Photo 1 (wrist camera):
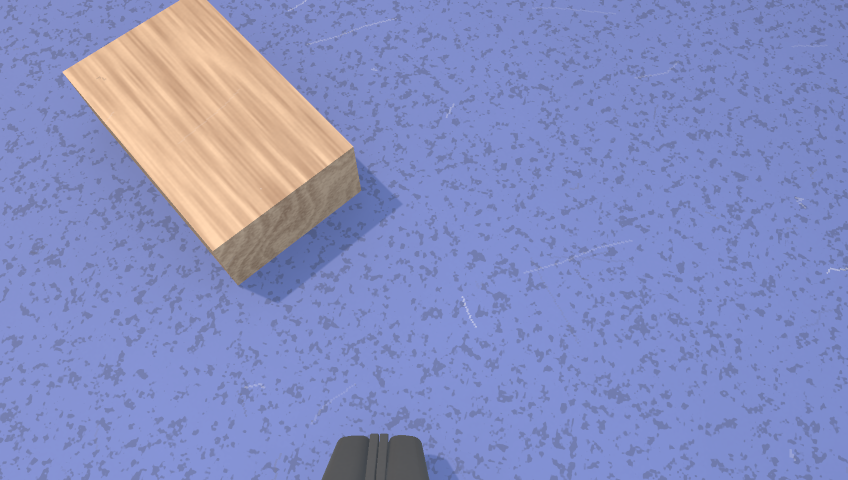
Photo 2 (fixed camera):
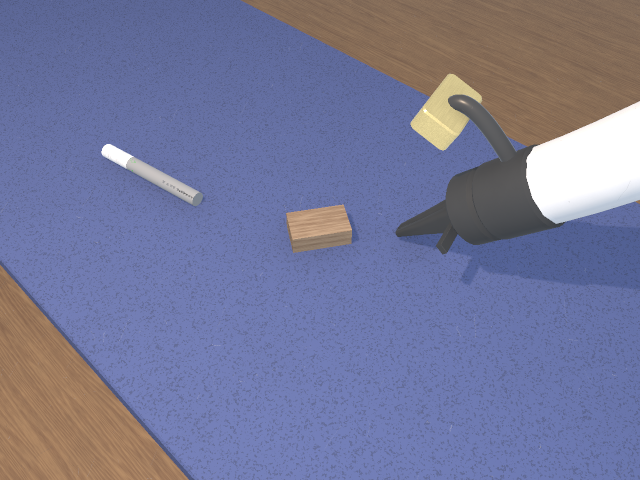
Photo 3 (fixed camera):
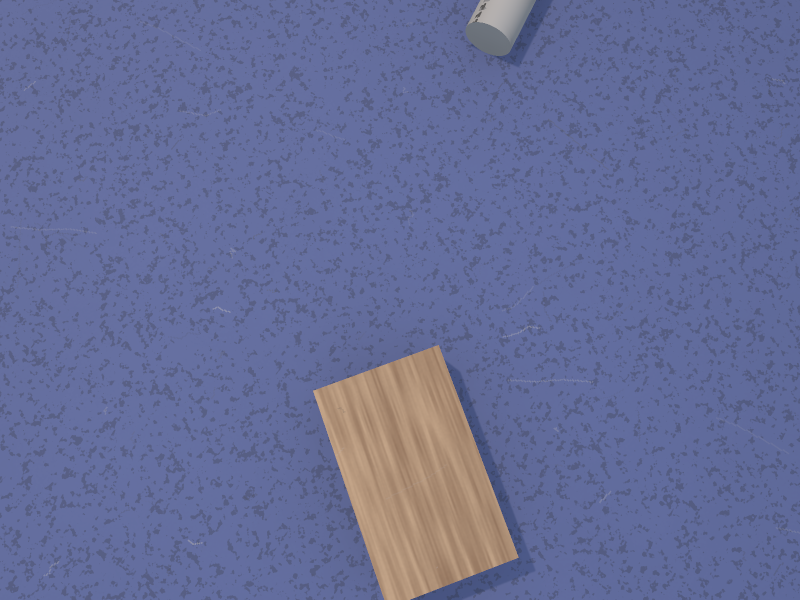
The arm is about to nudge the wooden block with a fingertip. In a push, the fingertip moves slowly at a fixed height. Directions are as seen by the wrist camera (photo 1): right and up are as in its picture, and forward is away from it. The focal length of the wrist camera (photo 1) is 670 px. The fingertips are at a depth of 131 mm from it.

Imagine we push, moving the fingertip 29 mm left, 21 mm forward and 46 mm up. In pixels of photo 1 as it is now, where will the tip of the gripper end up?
[258, 214]

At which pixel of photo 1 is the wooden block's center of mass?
[216, 133]

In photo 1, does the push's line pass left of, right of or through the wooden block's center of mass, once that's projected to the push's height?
Through it

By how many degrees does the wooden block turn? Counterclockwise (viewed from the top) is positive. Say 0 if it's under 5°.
0
